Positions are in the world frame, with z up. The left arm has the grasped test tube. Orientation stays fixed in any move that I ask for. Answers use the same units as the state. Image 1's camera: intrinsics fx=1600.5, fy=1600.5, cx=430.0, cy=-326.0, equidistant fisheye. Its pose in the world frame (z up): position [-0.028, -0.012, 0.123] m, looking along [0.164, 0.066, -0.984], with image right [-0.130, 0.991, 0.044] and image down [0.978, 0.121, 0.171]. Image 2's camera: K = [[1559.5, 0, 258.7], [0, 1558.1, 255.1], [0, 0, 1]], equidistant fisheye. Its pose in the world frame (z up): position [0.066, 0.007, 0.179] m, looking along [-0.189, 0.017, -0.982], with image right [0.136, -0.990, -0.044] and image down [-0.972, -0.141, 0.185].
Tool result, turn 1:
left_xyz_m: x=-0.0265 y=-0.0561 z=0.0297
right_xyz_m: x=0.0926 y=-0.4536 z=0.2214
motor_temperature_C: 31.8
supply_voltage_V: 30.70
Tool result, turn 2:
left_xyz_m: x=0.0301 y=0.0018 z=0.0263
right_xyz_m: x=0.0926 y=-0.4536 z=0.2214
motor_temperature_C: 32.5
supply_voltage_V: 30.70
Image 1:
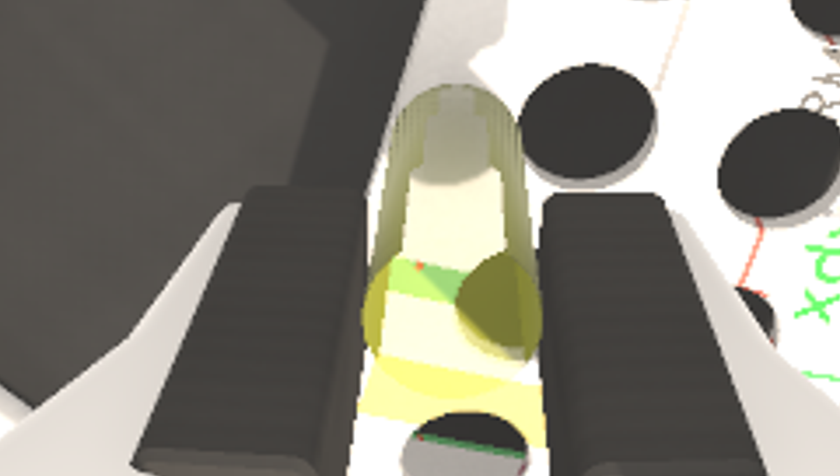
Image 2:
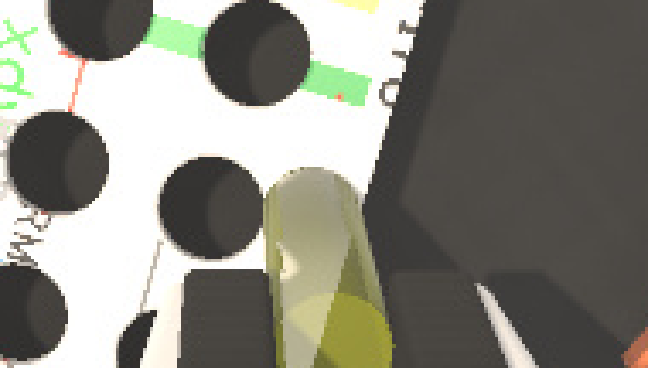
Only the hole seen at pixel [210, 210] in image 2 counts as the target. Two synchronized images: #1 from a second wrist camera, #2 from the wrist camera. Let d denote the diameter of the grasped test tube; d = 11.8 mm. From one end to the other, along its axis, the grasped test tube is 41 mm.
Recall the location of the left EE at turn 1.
x=-0.0265 y=-0.0561 z=0.0297
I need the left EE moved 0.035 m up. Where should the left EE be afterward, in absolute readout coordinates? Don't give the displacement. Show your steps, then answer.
Now at x=0.0301 y=0.0018 z=0.0263
Move by x=0.0000 y=0.0000 z=0.0350
x: 0.0301 + 0.0000 = 0.0301
y: 0.0018 + 0.0000 = 0.0018
z: 0.0263 + 0.0350 = 0.0613
Answer: x=0.0301 y=0.0018 z=0.0613
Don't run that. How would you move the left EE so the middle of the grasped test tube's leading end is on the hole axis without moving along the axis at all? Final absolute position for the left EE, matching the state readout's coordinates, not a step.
x=0.0282 y=0.0138 z=0.0263
